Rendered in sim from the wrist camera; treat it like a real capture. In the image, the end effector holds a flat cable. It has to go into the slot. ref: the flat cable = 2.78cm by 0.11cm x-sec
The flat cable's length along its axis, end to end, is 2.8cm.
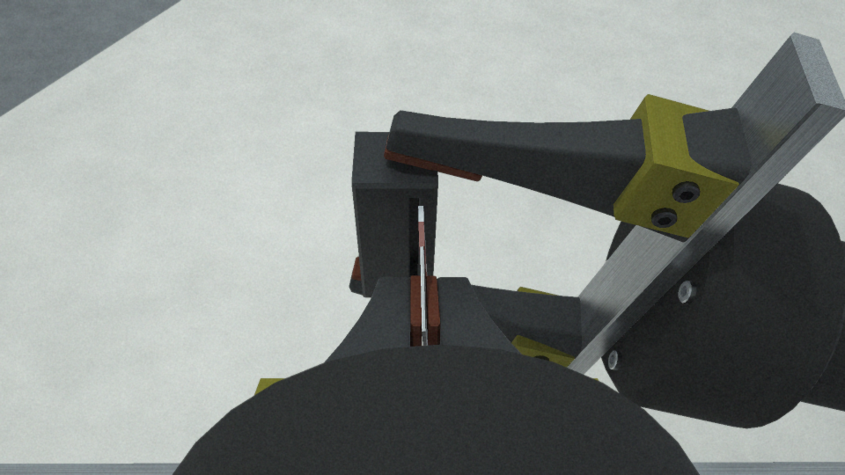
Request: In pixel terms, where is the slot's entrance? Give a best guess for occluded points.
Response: (414, 240)
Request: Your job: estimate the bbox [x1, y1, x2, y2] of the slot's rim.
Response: [410, 198, 419, 276]
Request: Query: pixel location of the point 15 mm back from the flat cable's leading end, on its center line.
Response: (424, 303)
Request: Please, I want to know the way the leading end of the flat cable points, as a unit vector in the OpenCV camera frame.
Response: [-0.02, -0.82, 0.57]
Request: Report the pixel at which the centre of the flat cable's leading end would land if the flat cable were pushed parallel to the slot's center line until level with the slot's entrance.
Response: (423, 236)
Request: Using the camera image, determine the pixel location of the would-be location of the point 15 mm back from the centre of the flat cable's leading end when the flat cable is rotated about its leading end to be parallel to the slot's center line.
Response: (424, 301)
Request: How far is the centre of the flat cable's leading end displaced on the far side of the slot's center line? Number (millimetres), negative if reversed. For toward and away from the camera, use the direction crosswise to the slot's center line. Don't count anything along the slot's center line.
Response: -2
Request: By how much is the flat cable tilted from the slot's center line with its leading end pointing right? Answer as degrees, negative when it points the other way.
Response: 0
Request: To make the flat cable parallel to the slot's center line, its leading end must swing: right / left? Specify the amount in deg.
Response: 0 degrees
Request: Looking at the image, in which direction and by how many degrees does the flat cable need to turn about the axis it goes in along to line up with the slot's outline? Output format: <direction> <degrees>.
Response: clockwise 3
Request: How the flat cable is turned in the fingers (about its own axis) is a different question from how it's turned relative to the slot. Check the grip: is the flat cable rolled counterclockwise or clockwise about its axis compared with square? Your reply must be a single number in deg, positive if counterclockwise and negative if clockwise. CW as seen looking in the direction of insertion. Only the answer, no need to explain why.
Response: +3
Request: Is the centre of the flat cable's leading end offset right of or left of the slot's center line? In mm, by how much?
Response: 2 mm right
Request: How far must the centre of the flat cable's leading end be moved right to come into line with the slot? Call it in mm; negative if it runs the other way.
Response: -2
